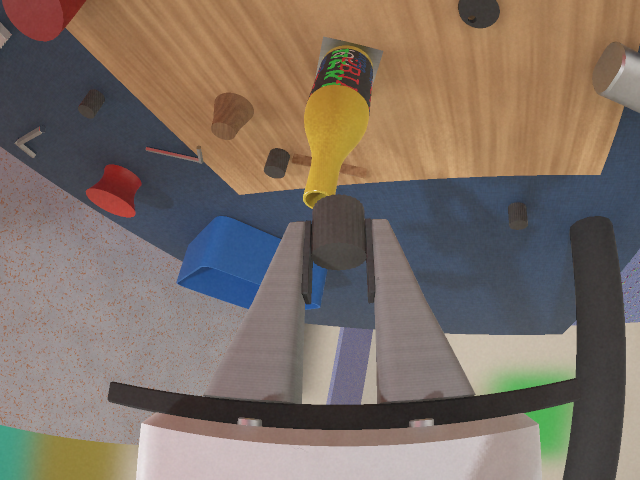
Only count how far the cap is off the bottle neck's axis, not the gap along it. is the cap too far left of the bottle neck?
no
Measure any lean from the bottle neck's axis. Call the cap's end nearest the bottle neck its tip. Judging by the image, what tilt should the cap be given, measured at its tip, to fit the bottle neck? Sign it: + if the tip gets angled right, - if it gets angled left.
8°
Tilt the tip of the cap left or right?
Right
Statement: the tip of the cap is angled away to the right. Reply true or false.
false
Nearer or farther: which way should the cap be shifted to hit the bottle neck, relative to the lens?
Farther
